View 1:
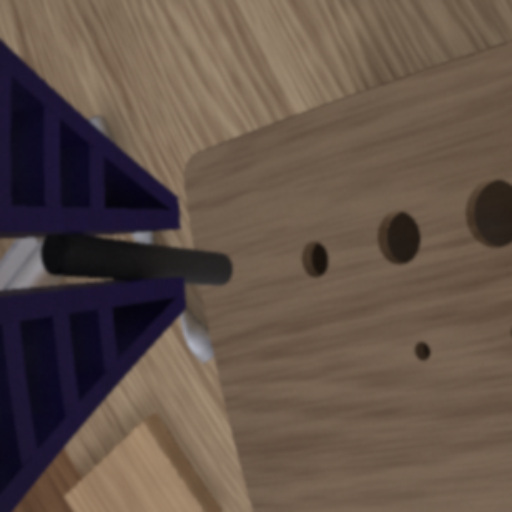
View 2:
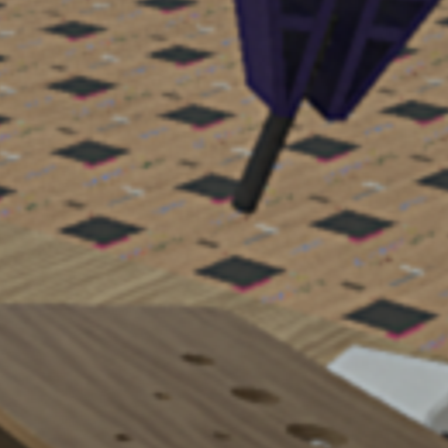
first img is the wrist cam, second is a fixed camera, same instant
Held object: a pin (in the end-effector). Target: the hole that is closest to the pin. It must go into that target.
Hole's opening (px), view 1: (315, 259)
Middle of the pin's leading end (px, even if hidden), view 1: (221, 269)
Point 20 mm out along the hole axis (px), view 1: (241, 266)
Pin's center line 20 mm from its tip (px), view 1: (147, 262)
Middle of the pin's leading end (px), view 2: (241, 209)
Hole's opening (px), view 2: (198, 359)
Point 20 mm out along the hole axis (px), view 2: (218, 256)
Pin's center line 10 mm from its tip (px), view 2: (262, 161)
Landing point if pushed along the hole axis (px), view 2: (210, 369)
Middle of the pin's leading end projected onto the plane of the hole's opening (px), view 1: (338, 258)
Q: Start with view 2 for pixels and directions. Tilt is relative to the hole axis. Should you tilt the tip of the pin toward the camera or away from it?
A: toward
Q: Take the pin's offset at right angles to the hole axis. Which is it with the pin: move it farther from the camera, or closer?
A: Move it farther from the camera, 5 mm.
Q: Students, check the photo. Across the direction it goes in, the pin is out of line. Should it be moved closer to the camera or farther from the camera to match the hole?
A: Farther
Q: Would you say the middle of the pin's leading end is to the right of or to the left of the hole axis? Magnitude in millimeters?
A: 3 mm right
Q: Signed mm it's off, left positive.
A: -3 mm
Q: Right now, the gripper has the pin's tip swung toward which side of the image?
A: Left
